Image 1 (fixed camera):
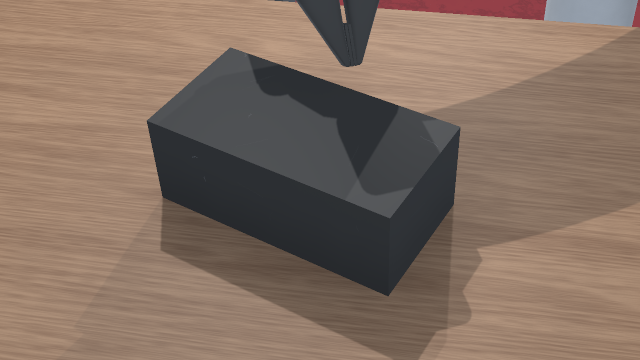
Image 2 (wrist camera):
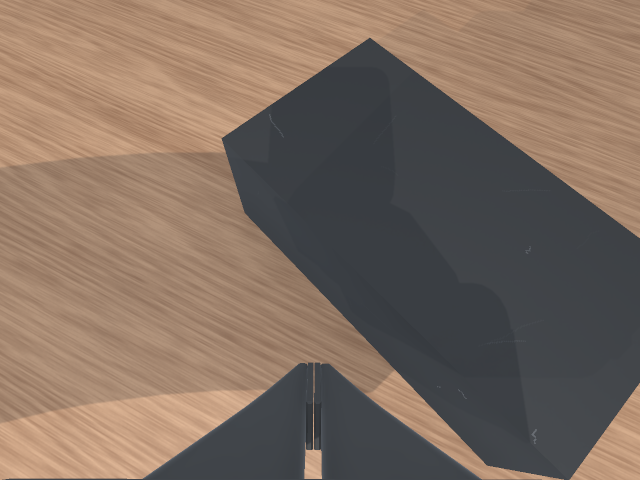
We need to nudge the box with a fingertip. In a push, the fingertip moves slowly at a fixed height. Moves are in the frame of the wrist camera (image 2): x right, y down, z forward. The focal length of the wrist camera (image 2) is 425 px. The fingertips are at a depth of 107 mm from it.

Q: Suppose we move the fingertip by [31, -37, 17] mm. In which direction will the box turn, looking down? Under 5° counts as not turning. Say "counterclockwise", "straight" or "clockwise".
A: straight

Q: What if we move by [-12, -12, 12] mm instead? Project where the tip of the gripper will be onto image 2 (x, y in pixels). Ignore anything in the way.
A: [272, 323]

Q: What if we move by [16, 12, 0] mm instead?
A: [377, 429]

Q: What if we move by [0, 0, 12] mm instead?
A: [314, 368]
